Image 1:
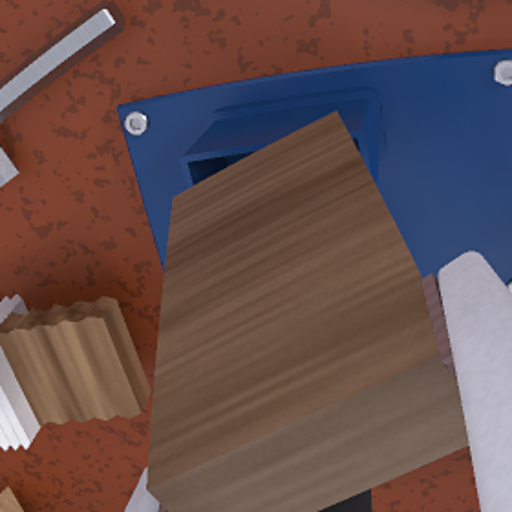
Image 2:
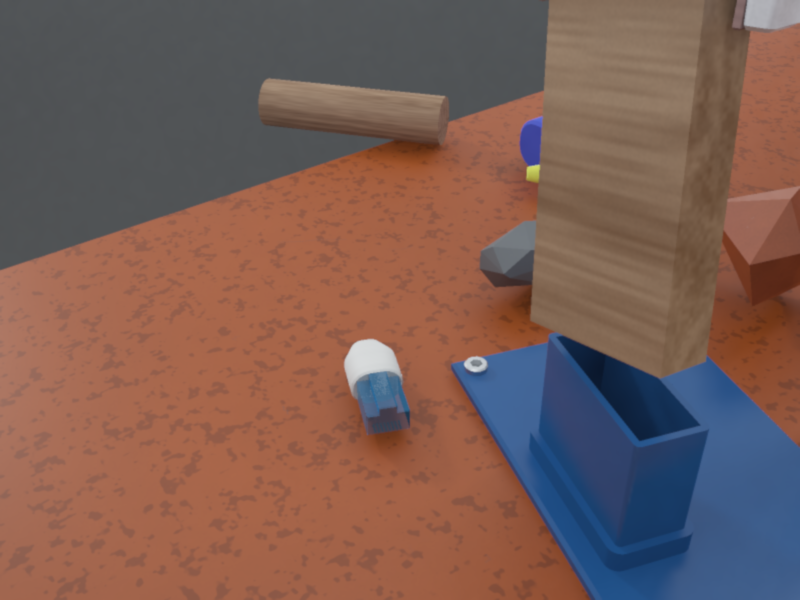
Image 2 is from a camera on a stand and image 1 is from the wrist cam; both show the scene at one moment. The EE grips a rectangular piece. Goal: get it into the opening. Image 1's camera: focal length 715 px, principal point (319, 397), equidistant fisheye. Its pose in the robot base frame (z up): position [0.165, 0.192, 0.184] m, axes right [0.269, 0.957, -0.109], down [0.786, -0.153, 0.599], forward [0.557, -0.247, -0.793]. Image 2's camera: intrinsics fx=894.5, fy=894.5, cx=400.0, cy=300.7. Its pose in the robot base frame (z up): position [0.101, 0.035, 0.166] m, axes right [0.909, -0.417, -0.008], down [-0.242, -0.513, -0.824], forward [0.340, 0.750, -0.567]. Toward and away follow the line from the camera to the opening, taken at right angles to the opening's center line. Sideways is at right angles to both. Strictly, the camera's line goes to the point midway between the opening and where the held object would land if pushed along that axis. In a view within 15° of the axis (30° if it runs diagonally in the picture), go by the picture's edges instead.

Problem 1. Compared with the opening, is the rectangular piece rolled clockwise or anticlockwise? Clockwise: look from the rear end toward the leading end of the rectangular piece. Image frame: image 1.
Anticlockwise
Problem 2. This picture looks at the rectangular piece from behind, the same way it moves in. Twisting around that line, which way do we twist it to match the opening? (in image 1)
Clockwise.
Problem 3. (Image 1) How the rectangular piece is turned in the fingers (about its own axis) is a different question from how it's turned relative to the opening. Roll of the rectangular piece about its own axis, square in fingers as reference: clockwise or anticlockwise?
Clockwise
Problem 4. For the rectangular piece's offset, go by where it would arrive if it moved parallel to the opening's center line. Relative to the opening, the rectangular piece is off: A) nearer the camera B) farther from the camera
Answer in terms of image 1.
A
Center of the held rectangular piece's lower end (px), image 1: (269, 181)
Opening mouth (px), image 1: (276, 180)
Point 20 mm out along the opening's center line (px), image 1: (259, 215)
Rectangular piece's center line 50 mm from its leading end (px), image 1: (294, 317)
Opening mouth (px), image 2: (623, 378)
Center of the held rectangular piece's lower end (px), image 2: (613, 340)
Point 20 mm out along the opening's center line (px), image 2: (636, 303)
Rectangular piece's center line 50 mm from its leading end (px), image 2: (635, 102)
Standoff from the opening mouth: 11 mm
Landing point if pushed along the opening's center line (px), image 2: (607, 378)
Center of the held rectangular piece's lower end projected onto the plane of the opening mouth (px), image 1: (278, 164)
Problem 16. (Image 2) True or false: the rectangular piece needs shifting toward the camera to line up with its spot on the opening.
False
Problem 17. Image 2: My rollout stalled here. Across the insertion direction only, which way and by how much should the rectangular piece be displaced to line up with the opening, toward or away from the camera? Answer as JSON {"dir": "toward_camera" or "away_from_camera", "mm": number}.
{"dir": "away_from_camera", "mm": 1}
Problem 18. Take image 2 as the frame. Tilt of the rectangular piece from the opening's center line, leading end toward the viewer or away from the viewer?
Toward
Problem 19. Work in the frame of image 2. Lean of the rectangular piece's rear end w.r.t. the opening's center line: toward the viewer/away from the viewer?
Away
